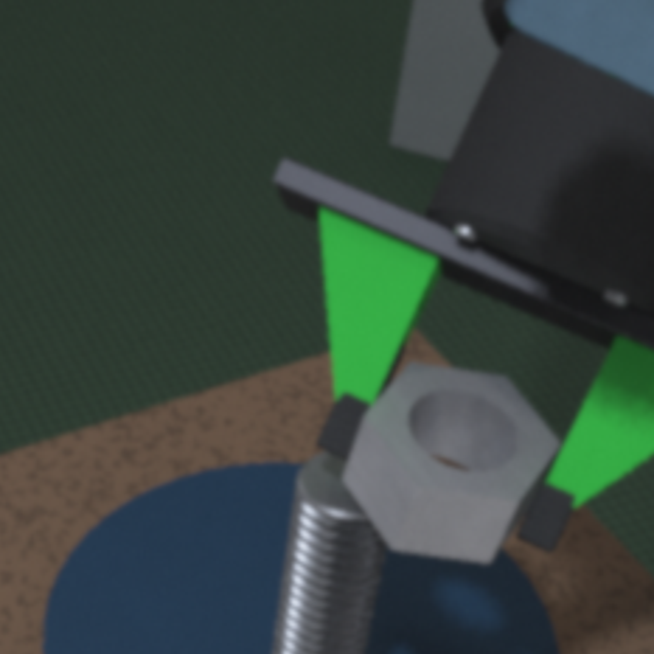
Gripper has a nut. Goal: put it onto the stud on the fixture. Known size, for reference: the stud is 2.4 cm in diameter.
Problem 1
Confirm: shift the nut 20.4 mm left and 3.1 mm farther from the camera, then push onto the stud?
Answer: Not yet. Tilt the nut's back end 7 deg left and 2 deg farther from the camera, pivoting on its leading end. Then make that move, and push it straight on.
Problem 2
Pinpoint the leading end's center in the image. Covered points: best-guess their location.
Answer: (436, 494)
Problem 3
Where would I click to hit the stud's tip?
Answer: (348, 481)
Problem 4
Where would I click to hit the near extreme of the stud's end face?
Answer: (341, 512)
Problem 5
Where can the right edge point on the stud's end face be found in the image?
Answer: (394, 489)
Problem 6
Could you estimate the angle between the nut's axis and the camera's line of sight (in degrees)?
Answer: 47 deg
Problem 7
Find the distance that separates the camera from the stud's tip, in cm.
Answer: 40.1 cm
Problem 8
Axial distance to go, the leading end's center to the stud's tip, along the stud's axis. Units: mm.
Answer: 3.7 mm
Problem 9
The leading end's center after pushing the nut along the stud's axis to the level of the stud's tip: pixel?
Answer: (433, 506)
